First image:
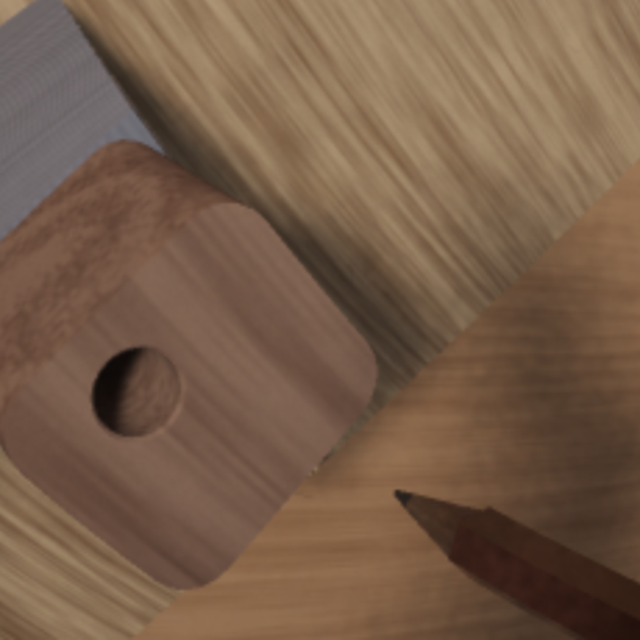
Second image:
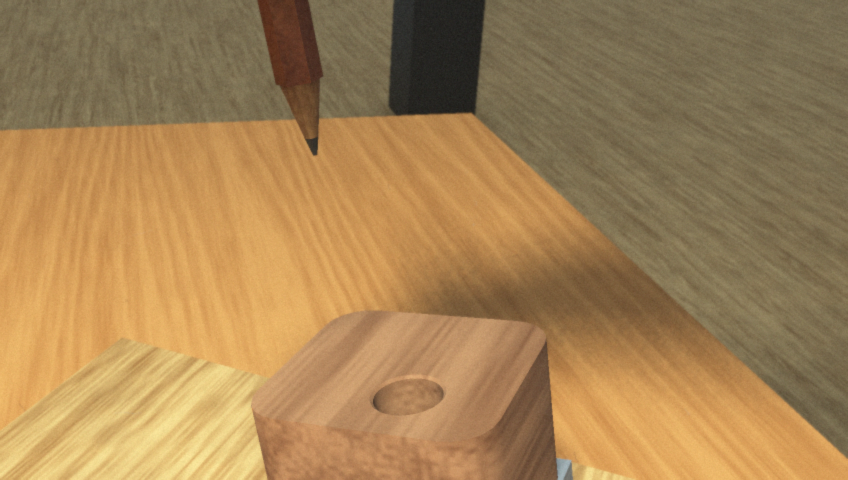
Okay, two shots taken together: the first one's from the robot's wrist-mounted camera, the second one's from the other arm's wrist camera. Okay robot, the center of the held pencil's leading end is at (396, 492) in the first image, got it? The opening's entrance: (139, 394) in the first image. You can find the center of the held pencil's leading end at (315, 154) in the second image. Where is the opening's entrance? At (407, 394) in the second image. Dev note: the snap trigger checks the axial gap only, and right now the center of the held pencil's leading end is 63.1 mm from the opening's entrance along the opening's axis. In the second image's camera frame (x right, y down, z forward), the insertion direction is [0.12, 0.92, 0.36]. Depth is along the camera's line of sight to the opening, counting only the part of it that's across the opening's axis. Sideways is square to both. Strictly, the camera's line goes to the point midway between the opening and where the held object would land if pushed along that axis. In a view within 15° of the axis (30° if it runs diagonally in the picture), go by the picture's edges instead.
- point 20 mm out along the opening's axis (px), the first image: (191, 443)
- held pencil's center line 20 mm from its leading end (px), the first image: (491, 549)
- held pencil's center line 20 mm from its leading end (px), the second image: (297, 69)
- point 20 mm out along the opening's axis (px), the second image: (397, 323)
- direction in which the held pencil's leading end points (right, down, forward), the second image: [0.16, 0.91, 0.38]
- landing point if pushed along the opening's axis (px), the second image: (355, 390)
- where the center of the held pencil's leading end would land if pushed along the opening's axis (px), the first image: (185, 337)

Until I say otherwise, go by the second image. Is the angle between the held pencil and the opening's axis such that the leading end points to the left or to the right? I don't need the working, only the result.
right

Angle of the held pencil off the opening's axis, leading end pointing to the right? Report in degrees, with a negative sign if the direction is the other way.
2

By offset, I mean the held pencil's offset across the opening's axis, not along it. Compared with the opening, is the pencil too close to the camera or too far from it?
Too far

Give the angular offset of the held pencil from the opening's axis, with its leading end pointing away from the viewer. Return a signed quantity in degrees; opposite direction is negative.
1
